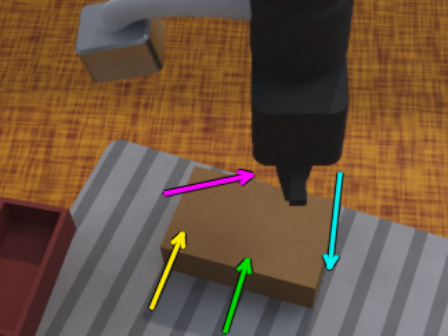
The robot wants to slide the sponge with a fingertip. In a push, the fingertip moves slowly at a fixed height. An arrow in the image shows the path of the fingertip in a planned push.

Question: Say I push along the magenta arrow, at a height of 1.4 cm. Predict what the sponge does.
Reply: It slides, and turns clockwise by about 35° (seen from above).
